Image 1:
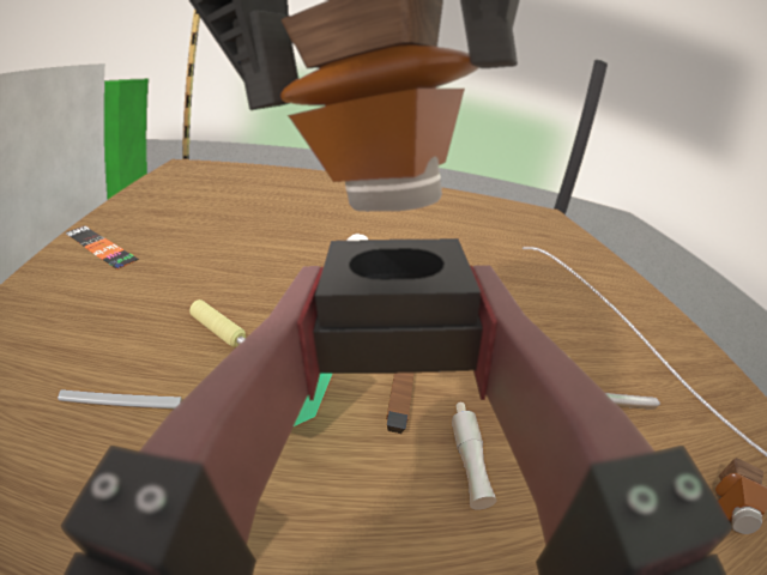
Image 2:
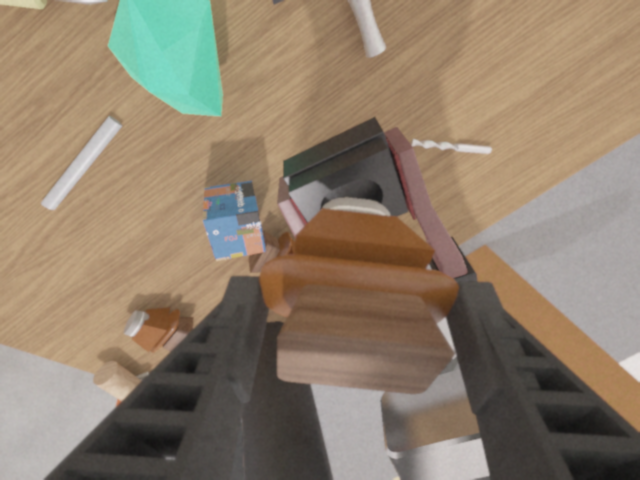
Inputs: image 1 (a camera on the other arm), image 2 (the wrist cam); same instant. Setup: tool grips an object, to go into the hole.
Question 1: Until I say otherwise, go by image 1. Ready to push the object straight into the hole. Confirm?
Not yet. Tilt the object's tail end 8° right and 4° to the near side, pivoting on its tip. Turn it 30° counterclockwise, as seen from its tail end. Move the object 5.0 mm to the near side. Then push it straight in.

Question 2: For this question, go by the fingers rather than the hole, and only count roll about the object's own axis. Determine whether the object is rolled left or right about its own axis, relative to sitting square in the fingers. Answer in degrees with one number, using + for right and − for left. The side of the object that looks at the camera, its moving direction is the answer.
-8
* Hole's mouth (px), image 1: (396, 262)
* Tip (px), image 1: (395, 201)
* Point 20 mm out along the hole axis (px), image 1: (396, 190)
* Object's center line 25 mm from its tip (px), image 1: (380, 107)
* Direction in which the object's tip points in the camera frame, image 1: [0.16, 0.89, 0.43]
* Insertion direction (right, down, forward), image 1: [0.02, 0.86, 0.50]
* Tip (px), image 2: (354, 219)
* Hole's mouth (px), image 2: (351, 203)
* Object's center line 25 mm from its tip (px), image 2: (355, 272)
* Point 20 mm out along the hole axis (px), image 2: (361, 237)
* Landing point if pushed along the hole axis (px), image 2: (347, 194)
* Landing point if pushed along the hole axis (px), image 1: (395, 254)

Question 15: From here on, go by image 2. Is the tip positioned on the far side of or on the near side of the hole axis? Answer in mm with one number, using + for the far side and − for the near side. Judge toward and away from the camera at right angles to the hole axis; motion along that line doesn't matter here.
-4.9

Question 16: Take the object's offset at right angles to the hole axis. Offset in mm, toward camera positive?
4.9 mm
